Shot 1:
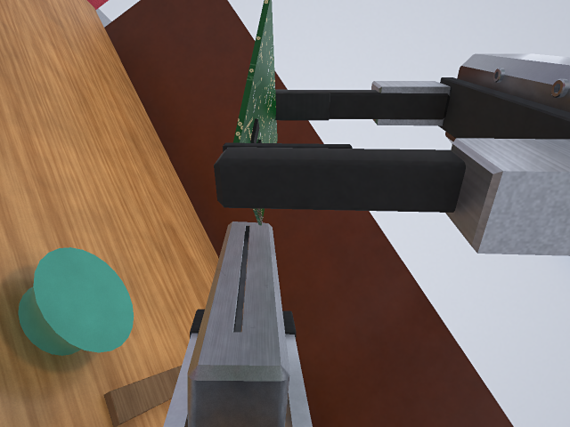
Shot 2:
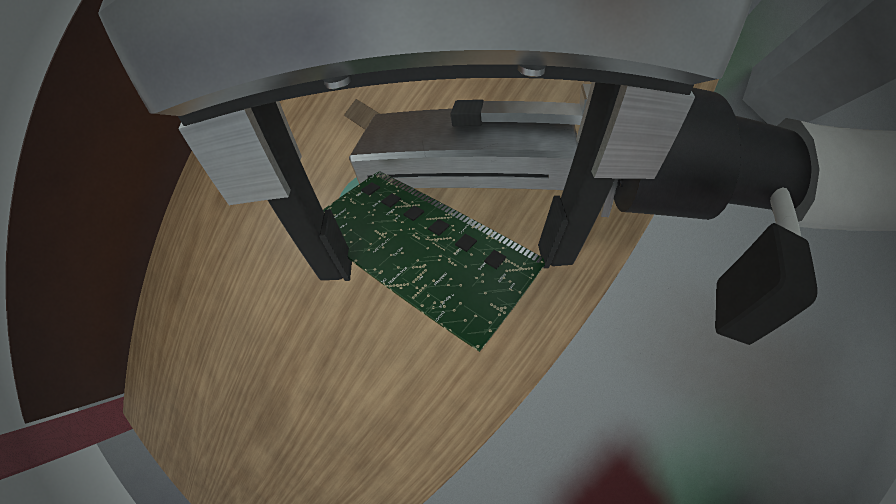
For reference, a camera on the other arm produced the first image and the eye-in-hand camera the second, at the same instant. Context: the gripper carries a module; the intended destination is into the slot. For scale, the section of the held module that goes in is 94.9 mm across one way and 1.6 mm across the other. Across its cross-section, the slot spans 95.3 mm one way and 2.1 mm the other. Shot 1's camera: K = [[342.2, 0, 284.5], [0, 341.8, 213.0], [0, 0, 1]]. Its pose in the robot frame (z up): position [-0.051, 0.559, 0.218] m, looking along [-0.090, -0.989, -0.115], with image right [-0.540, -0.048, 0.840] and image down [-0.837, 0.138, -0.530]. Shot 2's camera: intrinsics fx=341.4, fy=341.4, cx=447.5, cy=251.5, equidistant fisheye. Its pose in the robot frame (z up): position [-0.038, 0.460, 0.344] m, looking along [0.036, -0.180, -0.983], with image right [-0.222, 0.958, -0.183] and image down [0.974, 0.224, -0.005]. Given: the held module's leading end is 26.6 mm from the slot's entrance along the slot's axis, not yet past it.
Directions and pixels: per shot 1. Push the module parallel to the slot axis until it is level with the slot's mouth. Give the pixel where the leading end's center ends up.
(248, 265)

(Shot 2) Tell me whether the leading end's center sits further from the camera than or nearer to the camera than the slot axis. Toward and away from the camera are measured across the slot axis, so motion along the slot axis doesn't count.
nearer

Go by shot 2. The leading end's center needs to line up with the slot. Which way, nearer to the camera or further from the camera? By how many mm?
further, 3.0 mm

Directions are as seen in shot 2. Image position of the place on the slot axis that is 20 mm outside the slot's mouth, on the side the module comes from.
(447, 202)

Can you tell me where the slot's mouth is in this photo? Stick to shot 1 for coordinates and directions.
(244, 261)

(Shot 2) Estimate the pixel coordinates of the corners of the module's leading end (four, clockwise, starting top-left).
(382, 172), (542, 256), (541, 259), (383, 174)

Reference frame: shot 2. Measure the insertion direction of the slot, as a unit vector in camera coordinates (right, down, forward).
[0.16, -0.79, 0.59]

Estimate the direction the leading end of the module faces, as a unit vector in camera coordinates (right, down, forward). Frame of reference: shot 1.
[-0.17, 0.96, -0.22]

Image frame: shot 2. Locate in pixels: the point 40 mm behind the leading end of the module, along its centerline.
(391, 264)

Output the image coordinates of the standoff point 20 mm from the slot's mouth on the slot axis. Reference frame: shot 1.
(246, 215)

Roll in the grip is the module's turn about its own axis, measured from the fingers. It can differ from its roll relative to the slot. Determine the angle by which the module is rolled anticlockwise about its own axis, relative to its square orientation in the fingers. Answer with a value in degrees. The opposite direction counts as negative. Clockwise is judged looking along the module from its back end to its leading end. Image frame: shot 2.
-4

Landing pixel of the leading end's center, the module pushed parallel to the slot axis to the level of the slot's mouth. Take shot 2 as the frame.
(461, 172)

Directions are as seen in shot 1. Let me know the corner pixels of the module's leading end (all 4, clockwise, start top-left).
(232, 156), (238, 157), (261, 224), (258, 224)

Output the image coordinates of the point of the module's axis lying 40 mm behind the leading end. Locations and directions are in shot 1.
(270, 108)

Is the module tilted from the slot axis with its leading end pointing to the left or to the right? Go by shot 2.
right

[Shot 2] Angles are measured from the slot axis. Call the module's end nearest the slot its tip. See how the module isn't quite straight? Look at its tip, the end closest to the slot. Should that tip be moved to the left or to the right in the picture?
Left

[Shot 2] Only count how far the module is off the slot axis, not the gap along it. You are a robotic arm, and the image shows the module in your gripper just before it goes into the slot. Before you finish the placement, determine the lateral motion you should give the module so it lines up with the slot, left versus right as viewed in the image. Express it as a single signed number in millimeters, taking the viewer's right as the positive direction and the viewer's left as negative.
-3.5 mm

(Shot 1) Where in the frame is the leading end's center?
(251, 202)

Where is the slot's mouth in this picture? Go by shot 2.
(453, 175)

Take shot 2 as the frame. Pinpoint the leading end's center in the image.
(453, 209)

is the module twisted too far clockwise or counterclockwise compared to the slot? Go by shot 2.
clockwise

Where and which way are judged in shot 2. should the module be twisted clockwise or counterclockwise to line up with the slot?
counterclockwise
